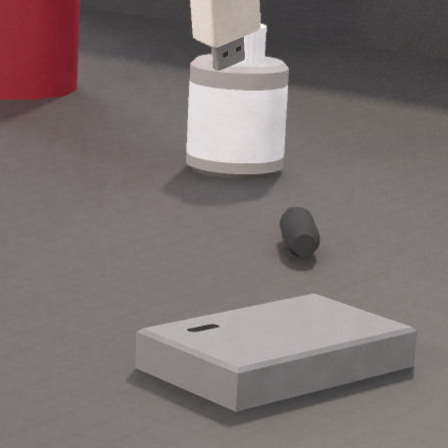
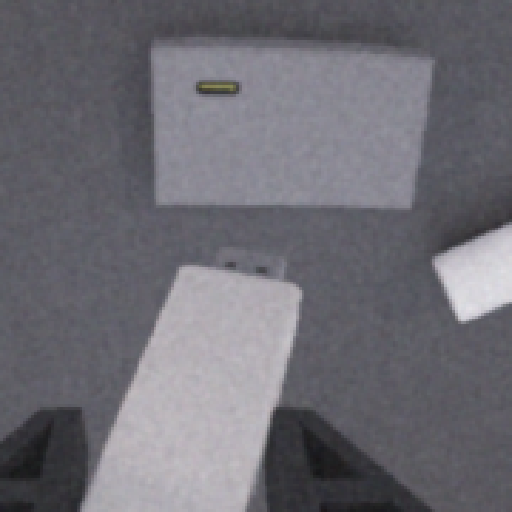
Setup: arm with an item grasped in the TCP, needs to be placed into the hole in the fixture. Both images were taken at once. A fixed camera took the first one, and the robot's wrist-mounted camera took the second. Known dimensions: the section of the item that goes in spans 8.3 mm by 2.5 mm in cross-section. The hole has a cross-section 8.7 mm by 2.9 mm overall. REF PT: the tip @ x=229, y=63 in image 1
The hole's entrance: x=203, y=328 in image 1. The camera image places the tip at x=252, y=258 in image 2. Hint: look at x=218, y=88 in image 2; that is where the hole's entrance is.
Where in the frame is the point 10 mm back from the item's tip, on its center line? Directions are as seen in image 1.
x=226, y=21
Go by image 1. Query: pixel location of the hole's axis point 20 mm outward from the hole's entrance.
x=207, y=241
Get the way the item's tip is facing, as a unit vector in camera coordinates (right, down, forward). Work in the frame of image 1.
[0.05, 0.85, 0.53]
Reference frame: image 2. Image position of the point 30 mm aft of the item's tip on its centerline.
x=185, y=461
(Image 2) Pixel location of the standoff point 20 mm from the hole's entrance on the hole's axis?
x=224, y=122
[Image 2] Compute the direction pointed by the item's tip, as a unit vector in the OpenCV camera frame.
[0.27, -0.77, 0.57]
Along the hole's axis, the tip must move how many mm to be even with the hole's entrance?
59.9 mm
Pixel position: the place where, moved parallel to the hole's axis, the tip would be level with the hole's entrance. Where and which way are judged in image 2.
x=223, y=103
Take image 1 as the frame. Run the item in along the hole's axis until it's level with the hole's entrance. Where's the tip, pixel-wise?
x=215, y=330
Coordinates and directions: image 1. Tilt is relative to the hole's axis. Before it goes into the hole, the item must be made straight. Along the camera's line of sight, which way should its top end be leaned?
Away from the camera
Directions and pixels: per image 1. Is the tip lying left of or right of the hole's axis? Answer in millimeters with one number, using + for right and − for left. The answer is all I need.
2.9
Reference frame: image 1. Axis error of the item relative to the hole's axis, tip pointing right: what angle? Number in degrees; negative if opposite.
6
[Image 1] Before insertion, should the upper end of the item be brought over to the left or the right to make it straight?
right
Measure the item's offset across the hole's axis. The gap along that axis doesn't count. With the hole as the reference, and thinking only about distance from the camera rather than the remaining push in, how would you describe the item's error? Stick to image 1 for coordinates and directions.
Closer to the camera than the target
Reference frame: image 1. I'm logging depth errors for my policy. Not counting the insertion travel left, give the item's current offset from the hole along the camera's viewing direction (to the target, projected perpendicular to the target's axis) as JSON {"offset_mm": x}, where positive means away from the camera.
{"offset_mm": -1.6}
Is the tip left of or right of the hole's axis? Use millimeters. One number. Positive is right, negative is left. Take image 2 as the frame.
0.5
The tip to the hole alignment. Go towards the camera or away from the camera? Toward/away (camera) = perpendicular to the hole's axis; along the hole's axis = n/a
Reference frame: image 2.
towards
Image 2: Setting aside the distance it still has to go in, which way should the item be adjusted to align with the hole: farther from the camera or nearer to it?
Nearer
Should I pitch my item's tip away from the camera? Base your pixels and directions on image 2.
Yes.
